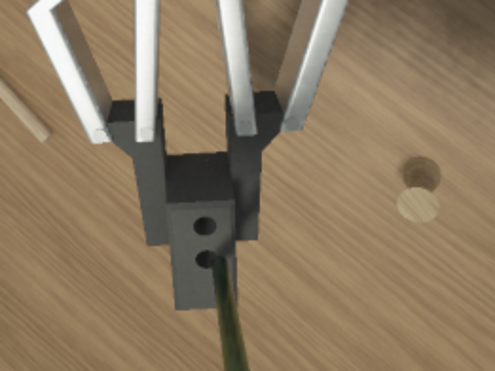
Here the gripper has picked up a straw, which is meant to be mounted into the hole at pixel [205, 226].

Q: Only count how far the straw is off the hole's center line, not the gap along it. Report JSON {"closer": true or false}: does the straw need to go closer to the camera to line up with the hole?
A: {"closer": true}
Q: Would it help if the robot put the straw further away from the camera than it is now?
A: No
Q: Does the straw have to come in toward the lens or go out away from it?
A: in
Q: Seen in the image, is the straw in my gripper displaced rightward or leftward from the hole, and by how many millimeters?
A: Rightward, 3.5 mm
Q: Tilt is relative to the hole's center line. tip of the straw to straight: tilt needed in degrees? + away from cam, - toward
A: -22°
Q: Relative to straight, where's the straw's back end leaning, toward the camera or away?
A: It's leaning toward the camera.
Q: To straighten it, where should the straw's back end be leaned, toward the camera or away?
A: It should be leaned away from the camera.
